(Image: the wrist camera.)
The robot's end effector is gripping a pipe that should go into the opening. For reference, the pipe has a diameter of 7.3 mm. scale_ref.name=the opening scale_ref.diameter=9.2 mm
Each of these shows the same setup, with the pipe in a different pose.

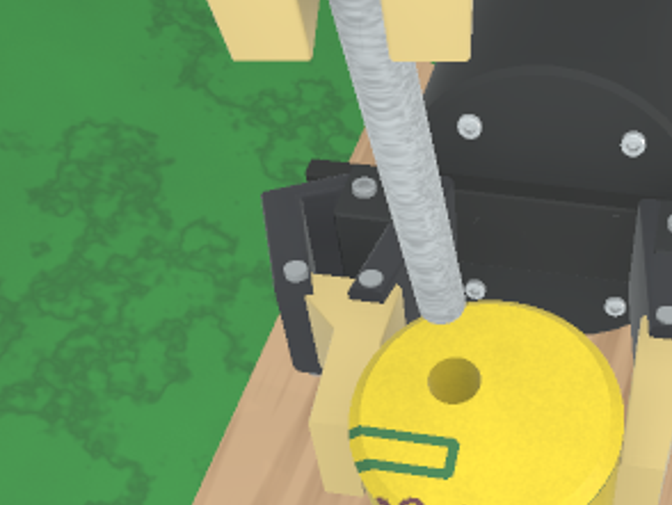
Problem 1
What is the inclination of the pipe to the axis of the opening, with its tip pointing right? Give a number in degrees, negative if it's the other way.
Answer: 2
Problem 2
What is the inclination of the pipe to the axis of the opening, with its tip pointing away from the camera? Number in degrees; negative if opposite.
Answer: 1
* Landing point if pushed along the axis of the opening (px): (454,373)
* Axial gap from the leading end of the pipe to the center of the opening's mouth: 20.5 mm

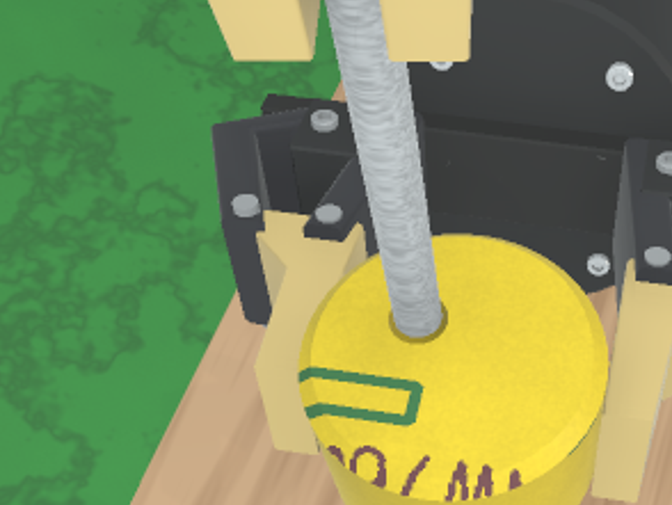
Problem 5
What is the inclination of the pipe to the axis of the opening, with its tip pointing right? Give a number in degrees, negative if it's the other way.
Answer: 0
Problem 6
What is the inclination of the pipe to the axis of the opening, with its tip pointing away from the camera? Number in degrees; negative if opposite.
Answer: 0
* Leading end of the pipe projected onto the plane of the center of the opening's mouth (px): (418,318)
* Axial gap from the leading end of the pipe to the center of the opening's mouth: 0.3 mm

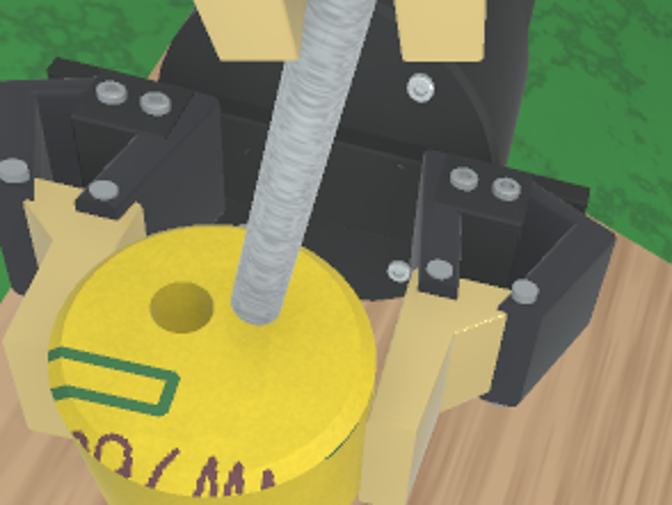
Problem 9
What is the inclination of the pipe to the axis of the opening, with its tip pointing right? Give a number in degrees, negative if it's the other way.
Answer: -13
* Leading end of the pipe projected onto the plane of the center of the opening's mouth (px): (257,312)
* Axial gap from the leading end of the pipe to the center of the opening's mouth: 2.1 mm

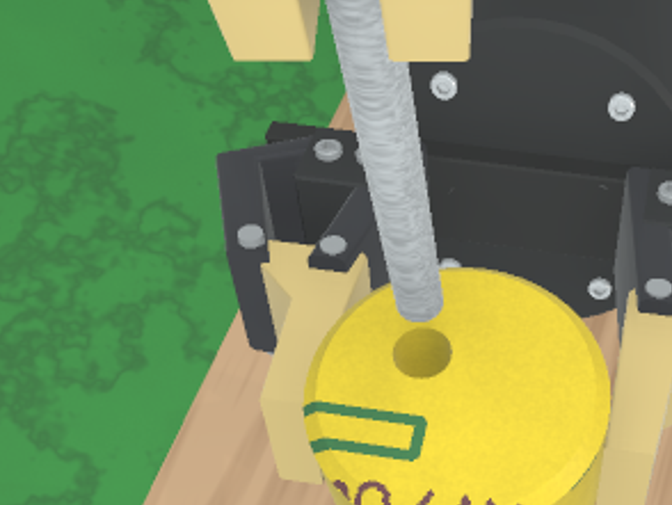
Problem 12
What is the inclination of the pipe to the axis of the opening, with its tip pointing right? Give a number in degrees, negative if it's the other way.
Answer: 1
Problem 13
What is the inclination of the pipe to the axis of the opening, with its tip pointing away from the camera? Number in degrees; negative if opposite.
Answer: 3
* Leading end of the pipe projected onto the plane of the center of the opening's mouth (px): (422,315)
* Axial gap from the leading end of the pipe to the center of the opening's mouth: 3.6 mm

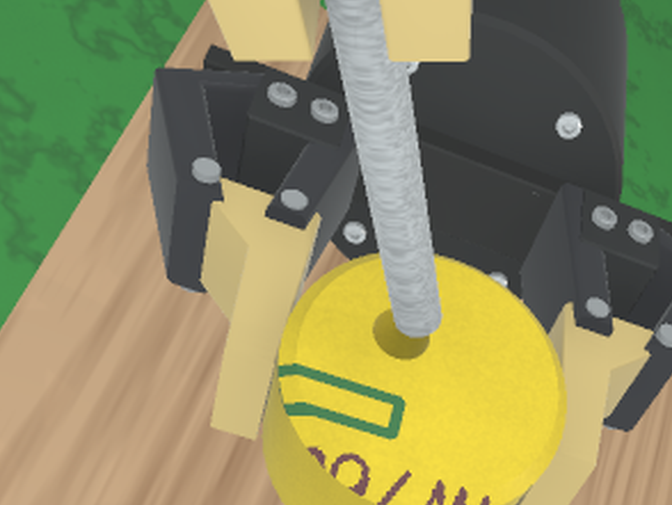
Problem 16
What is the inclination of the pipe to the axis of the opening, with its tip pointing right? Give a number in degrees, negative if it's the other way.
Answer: 19
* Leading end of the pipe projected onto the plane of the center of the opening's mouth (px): (407,340)
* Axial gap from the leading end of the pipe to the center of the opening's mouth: 7.0 mm

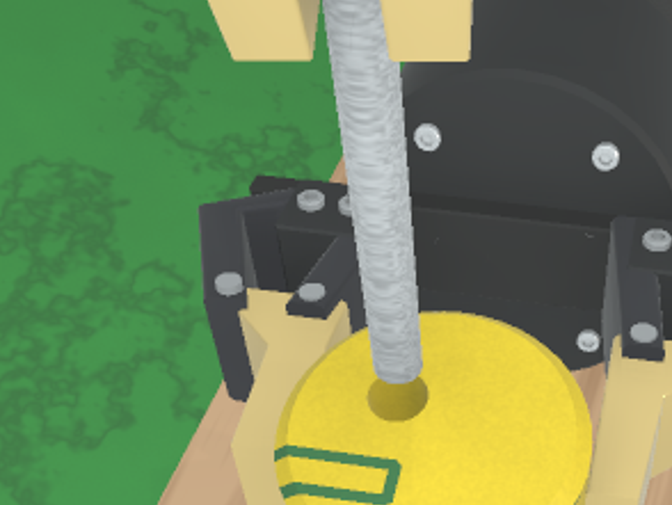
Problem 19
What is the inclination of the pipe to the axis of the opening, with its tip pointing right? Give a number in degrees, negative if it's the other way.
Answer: -4
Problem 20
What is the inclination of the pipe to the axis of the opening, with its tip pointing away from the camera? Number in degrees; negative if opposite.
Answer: -4
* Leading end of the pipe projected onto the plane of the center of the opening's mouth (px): (400,376)
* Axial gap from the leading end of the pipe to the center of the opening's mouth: 2.9 mm

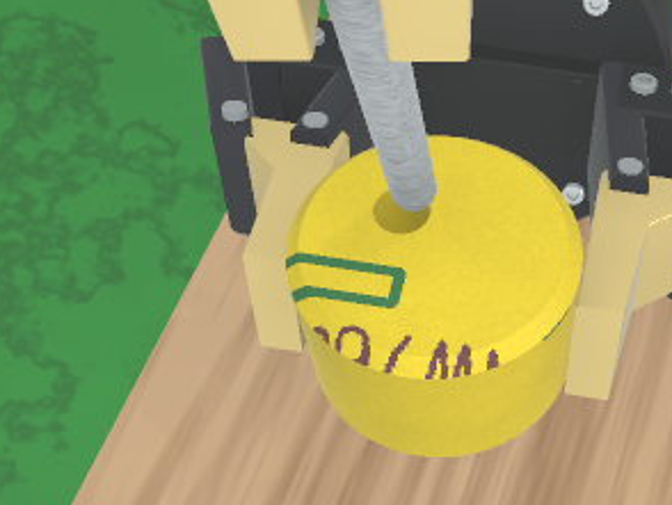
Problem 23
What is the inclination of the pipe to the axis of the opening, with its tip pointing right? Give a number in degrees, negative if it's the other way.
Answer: 4
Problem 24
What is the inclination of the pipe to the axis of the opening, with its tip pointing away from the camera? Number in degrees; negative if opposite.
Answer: 21
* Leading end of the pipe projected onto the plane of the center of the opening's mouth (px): (415,206)
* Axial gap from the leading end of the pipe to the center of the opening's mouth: 4.1 mm

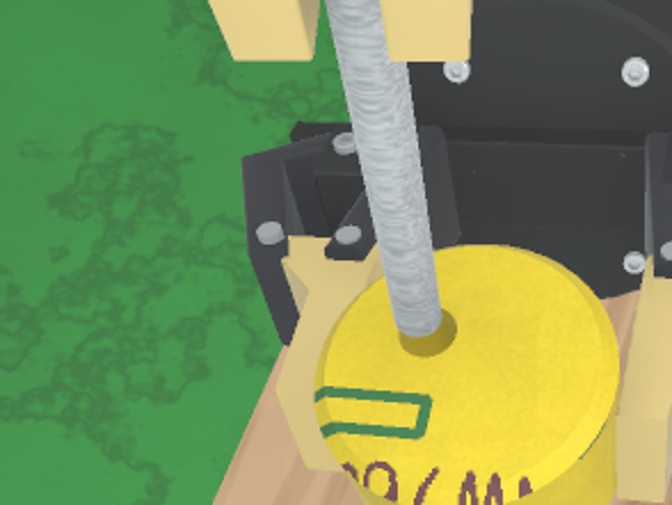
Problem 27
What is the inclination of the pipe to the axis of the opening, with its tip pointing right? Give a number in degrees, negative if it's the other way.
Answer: -7
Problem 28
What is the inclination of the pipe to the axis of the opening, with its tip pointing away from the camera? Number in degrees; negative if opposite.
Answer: 3
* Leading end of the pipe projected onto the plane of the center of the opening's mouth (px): (421,325)
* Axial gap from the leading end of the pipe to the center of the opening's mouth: 2.1 mm
